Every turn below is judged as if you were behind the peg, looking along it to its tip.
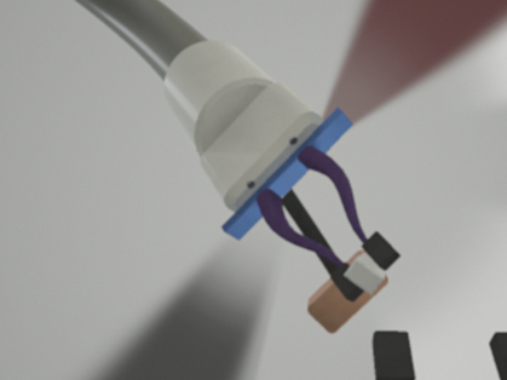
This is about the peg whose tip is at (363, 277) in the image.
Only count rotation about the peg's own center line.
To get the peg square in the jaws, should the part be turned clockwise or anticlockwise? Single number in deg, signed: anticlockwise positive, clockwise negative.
9.6
